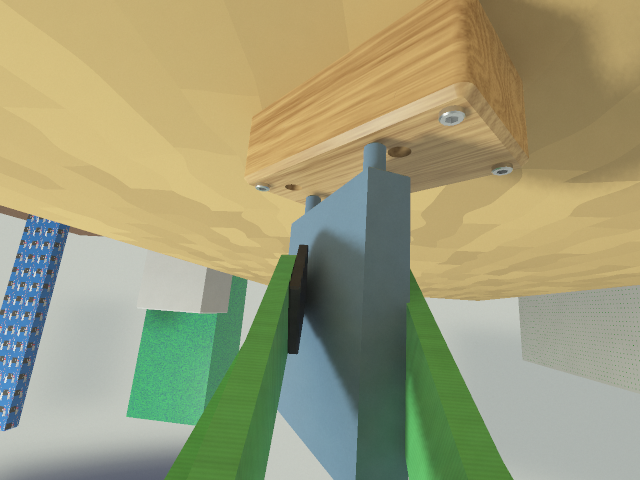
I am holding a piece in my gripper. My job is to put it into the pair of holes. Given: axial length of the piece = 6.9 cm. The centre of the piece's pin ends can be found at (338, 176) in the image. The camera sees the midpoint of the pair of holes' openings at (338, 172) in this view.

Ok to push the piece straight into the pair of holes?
No. Twist the piece 23° clockwise, as seen from its tail end. Then slide it straight in.
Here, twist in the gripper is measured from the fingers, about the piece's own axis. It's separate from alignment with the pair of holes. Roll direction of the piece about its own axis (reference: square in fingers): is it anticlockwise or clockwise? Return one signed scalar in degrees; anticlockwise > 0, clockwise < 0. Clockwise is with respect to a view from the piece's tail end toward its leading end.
-22
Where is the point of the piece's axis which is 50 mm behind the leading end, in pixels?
(326, 358)
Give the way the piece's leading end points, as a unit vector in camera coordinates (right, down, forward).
[0.07, -0.97, 0.23]
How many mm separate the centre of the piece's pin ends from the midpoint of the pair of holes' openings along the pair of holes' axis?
1 mm
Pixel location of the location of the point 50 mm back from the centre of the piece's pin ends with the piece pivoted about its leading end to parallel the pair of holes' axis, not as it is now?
(326, 358)
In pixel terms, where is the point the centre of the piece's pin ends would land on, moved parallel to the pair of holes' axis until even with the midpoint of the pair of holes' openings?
(338, 172)
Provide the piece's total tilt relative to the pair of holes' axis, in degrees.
0°
